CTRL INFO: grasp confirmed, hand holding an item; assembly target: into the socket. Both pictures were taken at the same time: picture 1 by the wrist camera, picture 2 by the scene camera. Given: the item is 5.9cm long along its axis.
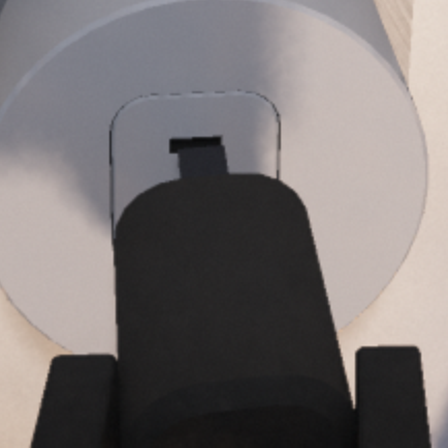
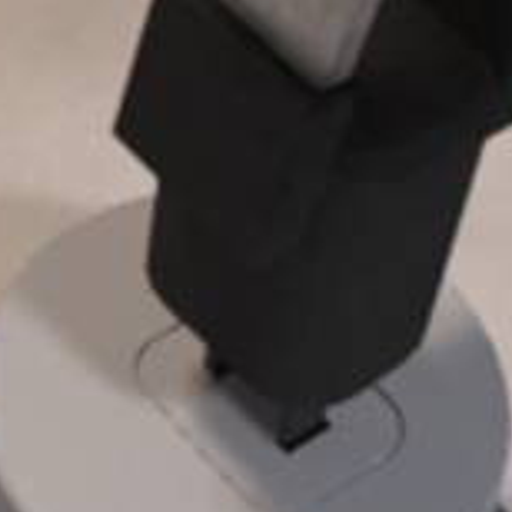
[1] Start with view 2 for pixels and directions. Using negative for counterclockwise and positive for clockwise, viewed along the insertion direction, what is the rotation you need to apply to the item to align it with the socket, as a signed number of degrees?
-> +3°
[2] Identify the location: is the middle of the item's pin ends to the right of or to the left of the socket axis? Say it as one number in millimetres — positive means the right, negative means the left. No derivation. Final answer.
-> -0.8
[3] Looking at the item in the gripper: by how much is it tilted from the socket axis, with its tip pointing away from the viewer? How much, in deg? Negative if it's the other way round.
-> 0
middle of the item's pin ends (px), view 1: [202, 190]
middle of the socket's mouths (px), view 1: [195, 184]
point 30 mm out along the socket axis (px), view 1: [213, 323]
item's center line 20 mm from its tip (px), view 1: [214, 279]
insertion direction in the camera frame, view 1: [-0.17, -0.37, 0.91]
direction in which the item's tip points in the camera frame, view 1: [-0.17, -0.37, 0.91]
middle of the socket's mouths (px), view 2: [268, 396]
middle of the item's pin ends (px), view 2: [262, 393]
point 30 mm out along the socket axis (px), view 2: [305, 235]
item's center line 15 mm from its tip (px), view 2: [280, 316]
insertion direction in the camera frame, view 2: [-0.04, 0.60, 0.80]
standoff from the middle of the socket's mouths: 1.1 mm
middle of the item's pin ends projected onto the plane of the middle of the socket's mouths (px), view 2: [261, 399]
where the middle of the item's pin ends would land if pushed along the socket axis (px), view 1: [202, 186]
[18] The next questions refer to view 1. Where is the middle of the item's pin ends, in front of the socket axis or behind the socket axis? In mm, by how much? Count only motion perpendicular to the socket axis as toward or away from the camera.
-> 0.3 mm behind
